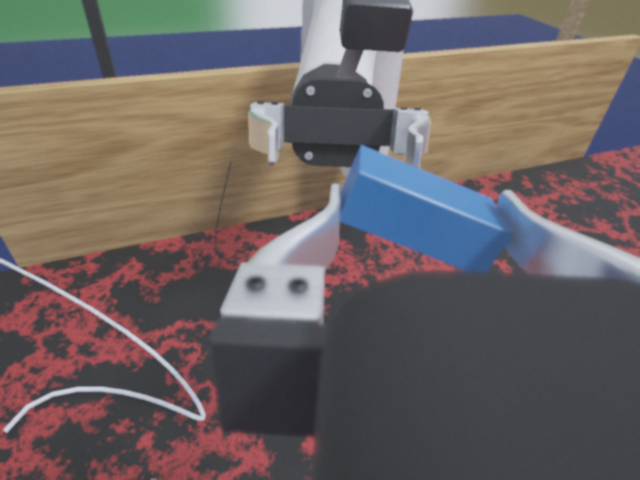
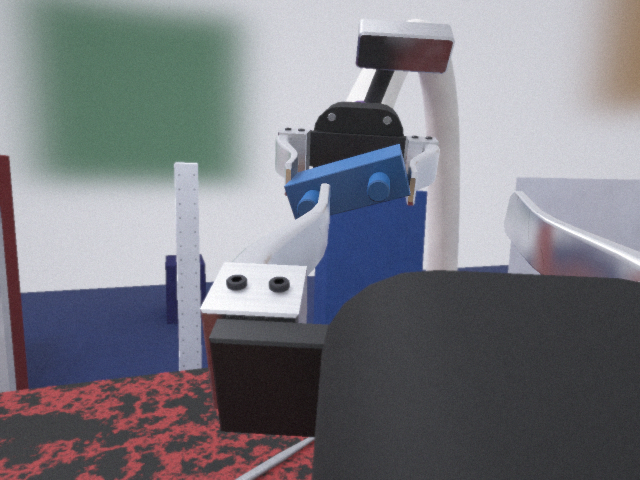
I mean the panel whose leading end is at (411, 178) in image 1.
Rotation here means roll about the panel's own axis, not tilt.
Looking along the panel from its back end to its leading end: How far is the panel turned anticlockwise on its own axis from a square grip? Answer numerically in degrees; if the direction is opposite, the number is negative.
-19.9
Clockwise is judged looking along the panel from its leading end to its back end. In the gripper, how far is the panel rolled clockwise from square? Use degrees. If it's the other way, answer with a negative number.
-19.9
